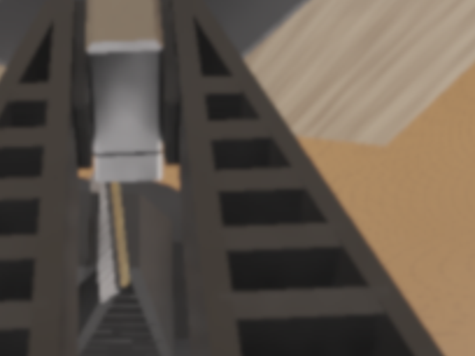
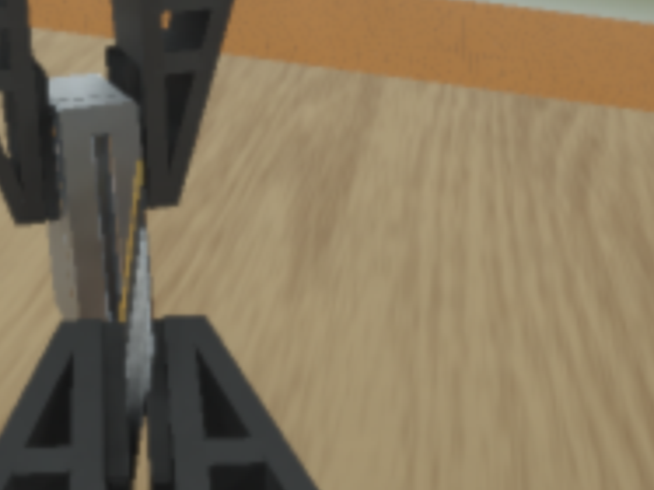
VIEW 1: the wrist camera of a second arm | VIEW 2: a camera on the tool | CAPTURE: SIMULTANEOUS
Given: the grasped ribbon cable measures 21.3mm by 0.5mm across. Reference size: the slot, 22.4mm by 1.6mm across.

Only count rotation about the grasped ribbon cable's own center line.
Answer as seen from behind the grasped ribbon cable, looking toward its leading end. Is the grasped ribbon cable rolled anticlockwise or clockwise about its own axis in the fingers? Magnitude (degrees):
clockwise, 6.8 degrees
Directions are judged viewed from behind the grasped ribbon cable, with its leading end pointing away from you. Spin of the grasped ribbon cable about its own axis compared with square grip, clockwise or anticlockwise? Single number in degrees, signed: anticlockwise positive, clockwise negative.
-6.8
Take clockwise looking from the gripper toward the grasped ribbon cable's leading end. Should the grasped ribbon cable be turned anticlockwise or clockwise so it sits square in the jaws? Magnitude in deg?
anticlockwise, 6.8 degrees
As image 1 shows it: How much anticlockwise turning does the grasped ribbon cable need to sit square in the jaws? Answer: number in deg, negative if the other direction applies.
-6.8
